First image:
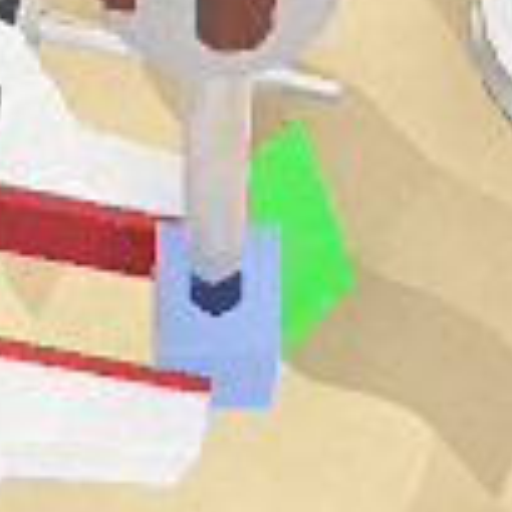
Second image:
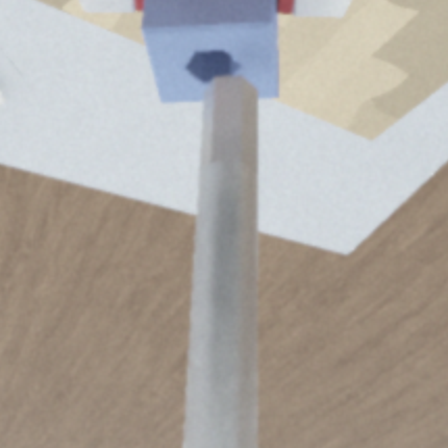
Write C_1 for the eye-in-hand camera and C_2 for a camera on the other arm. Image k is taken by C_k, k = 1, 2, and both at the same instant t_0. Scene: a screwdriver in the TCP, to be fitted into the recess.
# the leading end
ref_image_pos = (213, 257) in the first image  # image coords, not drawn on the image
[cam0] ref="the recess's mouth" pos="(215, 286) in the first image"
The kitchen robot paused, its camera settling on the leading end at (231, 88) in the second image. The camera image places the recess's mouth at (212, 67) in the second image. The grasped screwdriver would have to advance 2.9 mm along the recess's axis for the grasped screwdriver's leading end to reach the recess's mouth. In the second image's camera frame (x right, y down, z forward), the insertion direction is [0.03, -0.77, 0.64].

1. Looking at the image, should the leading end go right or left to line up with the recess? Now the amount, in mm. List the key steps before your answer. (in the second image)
Leading end at (231, 88), recess at (212, 67)
Gap along the axis ≈ 2.9 mm
Pushed straight in, it lands at (231, 65)
Its miss has a component of 18.9 px right
Scale that way ≈ 10.23 px/mm
Offset = 18.9 / 10.23 = 1.8 mm
Final answer: left, 1.8 mm

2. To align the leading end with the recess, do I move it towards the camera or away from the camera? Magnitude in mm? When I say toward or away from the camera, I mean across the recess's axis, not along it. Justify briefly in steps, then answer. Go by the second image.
The second image: leading end at (231, 88), recess at (212, 67)
The first image: leading end at (213, 257), recess at (215, 286)
Let g be the gap along the axis, d the offset away from the second image's camera, and s the offset to the right in the second image
s ≈ 1.9 mm
In the second image it looks 1.9 mm out along the axis: 0.77 g + 0.64 d - 0.01 s = 1.9
In the first image it looks -0.3 mm across the axis (right is positive): 0.99 d + 0.13 s = -0.3
Solving: g = 3.0 mm, d = -0.6 mm
Final answer: away, 0.6 mm

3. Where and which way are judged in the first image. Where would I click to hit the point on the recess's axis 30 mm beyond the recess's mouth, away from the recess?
(217, 188)

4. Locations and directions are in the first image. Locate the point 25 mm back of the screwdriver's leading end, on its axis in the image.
(214, 173)

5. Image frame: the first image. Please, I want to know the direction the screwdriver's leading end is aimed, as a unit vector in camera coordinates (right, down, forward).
[0.00, 0.44, 0.90]

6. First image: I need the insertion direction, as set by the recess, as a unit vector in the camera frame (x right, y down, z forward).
[0.00, 0.44, 0.90]

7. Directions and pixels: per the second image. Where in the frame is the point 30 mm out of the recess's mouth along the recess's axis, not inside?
(198, 368)

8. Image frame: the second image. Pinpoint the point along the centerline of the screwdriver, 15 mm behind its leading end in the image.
(227, 227)

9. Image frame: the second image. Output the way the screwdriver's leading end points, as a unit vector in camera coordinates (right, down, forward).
[0.03, -0.77, 0.64]

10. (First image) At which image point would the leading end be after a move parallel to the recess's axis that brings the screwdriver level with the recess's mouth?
(213, 266)
